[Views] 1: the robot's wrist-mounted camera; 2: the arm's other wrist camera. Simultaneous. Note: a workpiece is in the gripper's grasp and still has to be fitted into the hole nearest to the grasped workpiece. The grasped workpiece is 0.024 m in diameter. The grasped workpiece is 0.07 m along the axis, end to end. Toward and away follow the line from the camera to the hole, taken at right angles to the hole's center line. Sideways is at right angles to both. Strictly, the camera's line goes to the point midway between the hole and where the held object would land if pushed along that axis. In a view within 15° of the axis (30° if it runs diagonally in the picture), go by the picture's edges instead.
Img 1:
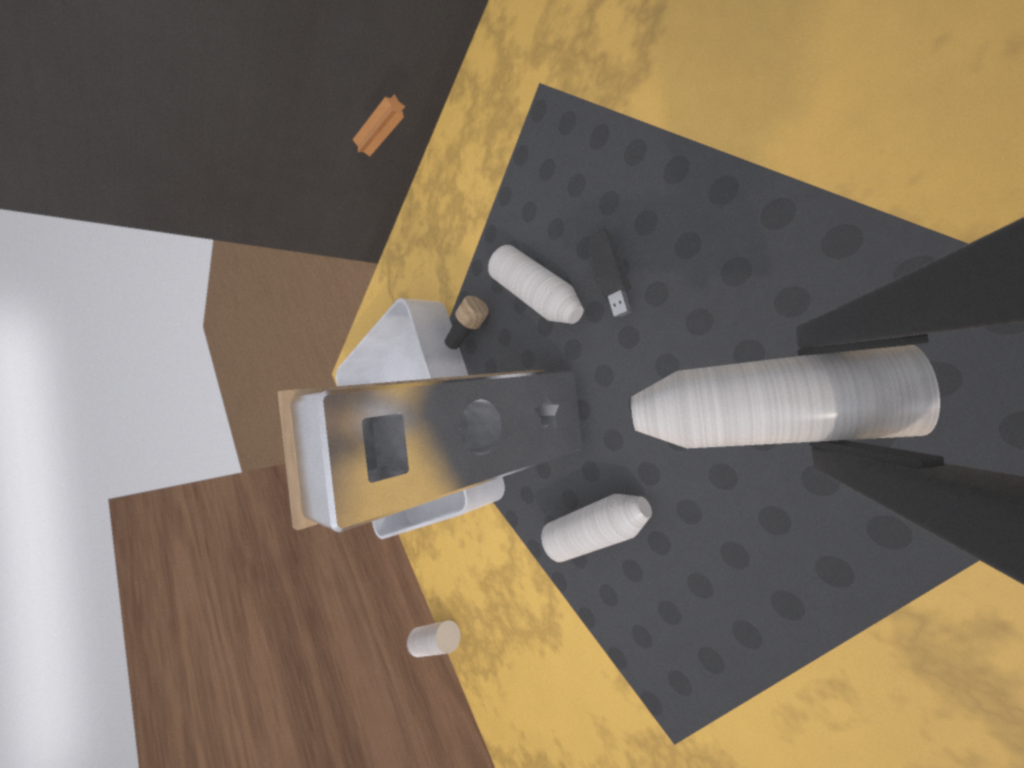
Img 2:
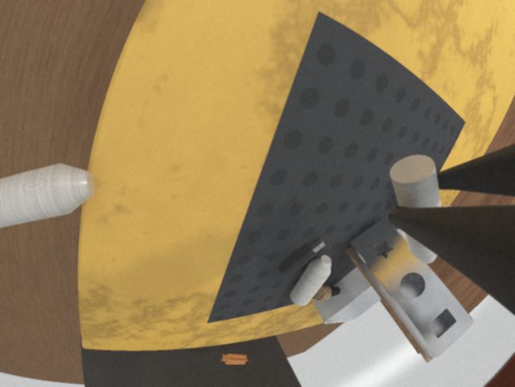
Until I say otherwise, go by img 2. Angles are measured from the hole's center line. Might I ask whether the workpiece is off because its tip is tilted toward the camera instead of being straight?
Yes
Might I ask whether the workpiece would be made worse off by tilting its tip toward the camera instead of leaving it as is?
Yes
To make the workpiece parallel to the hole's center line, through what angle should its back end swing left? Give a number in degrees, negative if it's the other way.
-20.8
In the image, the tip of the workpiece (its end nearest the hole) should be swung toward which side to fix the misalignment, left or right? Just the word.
left
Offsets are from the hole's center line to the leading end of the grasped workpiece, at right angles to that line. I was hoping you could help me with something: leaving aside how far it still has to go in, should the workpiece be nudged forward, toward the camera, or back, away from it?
back
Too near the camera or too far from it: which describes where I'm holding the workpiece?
Too near the camera.
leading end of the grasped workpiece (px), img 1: (634, 413)
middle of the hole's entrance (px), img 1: (481, 427)
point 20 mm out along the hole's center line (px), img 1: (512, 426)
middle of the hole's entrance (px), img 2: (412, 285)
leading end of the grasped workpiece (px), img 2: (427, 256)
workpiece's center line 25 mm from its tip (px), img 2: (424, 230)
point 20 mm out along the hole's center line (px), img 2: (416, 278)
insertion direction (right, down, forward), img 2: [0.38, 0.61, 0.70]
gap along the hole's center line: 77.3 mm
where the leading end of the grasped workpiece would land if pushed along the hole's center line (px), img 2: (410, 289)
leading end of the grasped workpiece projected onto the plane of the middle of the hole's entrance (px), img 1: (478, 418)
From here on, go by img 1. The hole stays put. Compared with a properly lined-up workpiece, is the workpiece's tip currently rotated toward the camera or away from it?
The tip is rotated 21.7° toward the camera.
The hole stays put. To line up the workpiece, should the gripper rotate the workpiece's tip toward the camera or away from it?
Rotate the tip 21.7° away from the camera.
